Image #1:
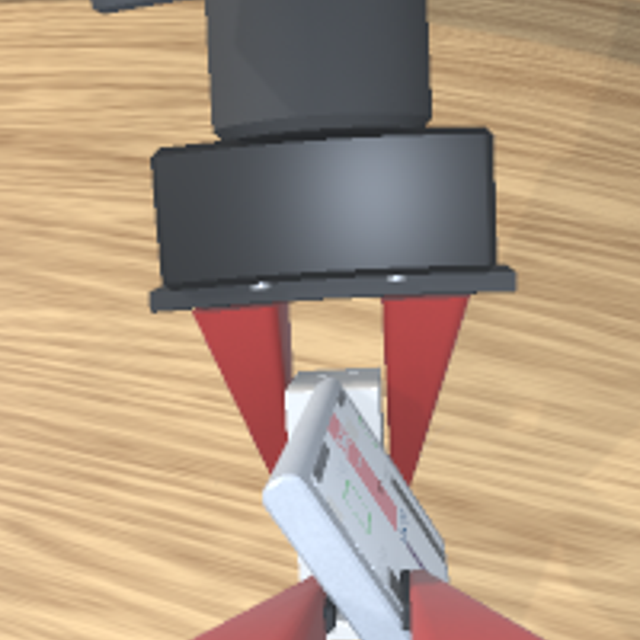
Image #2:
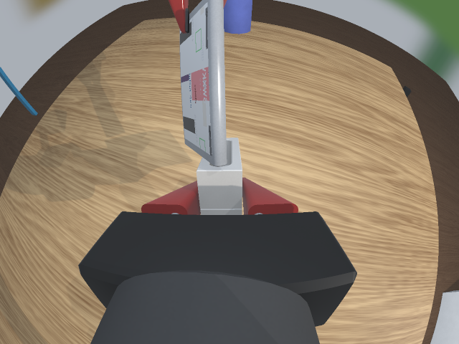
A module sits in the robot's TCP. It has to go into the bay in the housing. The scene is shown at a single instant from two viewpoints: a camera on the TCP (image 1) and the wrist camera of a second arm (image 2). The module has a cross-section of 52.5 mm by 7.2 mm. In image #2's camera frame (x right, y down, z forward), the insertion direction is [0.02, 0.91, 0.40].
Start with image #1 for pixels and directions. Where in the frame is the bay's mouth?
(339, 522)

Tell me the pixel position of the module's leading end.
(380, 469)

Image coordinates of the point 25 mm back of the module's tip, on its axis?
(378, 500)

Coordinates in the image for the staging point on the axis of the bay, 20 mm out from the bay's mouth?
(334, 550)

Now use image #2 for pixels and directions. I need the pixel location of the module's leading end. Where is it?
(202, 152)

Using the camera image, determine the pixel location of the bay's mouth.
(222, 149)

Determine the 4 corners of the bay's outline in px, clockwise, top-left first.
(216, 139), (231, 139), (231, 165), (208, 166)

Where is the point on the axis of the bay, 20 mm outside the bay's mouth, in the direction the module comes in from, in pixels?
(221, 119)

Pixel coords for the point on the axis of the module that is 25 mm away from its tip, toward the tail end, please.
(199, 110)

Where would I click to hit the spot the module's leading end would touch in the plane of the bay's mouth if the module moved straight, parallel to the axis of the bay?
(202, 157)

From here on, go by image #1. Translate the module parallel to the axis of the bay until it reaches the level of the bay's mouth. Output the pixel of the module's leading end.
(380, 465)

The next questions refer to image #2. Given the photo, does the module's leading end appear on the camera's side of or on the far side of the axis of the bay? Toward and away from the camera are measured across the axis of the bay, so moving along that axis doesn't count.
camera's side

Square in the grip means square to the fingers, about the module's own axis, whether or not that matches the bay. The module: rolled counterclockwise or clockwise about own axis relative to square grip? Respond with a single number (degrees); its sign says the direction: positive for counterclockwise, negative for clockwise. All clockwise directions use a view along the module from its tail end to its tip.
30

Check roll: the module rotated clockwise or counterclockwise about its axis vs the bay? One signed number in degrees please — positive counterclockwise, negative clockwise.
30

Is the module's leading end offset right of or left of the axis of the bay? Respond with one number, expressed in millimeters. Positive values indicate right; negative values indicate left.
-13

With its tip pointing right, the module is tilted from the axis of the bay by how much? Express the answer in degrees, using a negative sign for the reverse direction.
0
